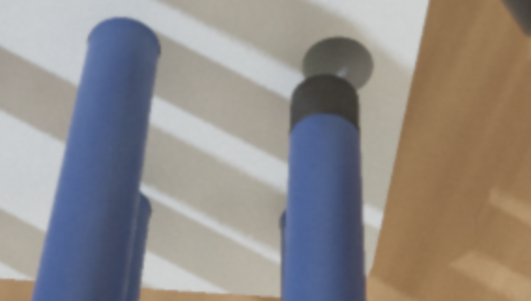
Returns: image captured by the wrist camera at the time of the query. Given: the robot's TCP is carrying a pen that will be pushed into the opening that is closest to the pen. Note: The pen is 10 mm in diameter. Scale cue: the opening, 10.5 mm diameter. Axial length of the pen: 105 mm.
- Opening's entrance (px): x=337, y=66
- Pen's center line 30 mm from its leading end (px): x=324, y=238
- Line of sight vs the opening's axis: 35.0 degrees
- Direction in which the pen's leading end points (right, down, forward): [0.00, -0.61, 0.79]
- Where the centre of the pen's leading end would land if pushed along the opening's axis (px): x=324, y=92

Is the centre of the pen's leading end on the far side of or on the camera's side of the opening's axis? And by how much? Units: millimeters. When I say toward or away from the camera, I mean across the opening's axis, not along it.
Far side, 4.5 mm
